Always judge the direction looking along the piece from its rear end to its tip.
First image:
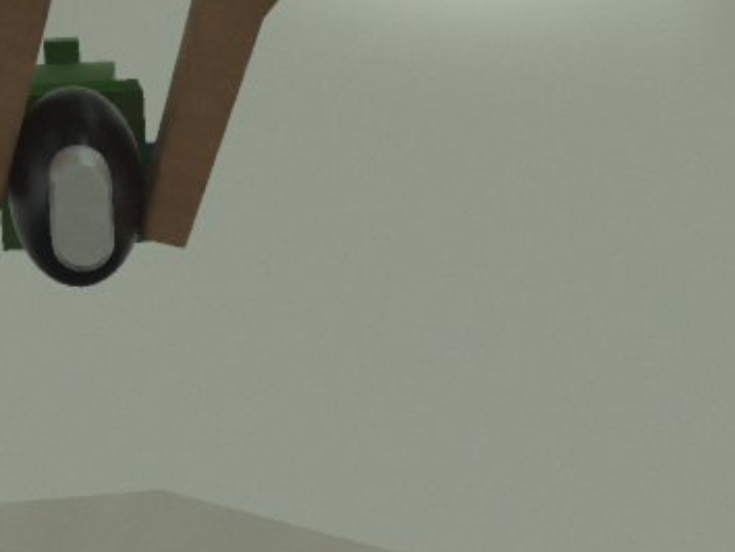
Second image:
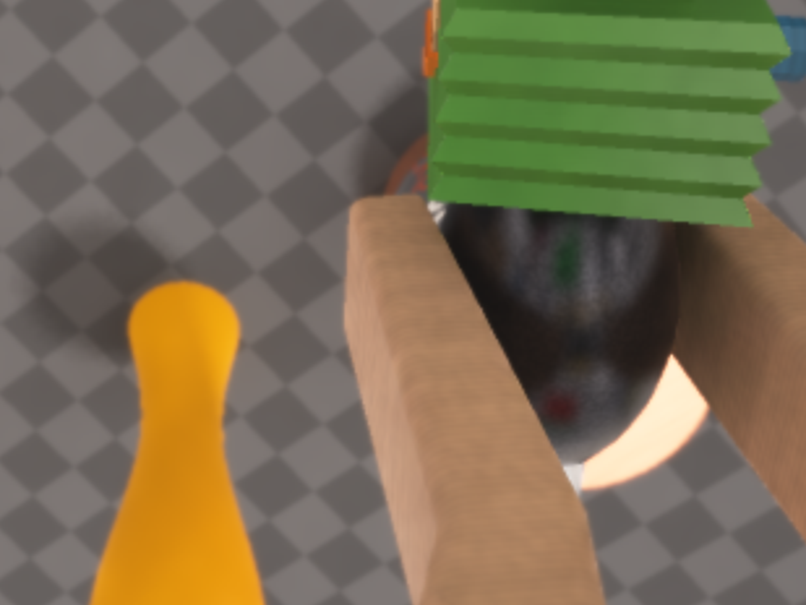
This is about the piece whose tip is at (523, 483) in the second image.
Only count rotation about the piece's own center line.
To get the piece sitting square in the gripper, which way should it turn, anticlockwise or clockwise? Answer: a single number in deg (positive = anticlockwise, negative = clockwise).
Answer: +17
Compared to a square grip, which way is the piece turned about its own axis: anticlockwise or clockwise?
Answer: Clockwise
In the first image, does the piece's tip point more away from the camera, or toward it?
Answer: Toward
